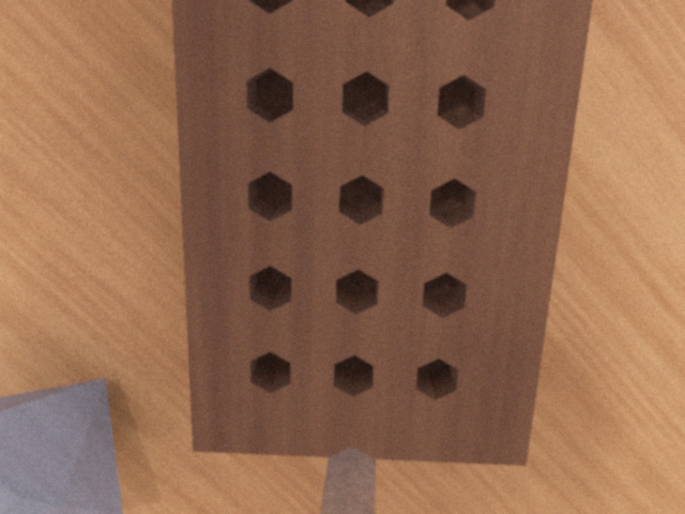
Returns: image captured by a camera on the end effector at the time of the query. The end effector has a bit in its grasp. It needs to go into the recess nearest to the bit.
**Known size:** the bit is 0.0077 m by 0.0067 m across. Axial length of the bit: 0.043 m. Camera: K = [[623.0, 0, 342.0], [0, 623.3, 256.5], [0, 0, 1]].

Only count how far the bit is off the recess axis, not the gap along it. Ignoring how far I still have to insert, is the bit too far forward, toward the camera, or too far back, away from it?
It's too far back.
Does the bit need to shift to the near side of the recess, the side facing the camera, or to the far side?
near
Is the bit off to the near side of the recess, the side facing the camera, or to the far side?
far
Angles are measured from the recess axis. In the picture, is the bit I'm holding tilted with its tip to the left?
No
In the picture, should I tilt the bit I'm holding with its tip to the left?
Yes
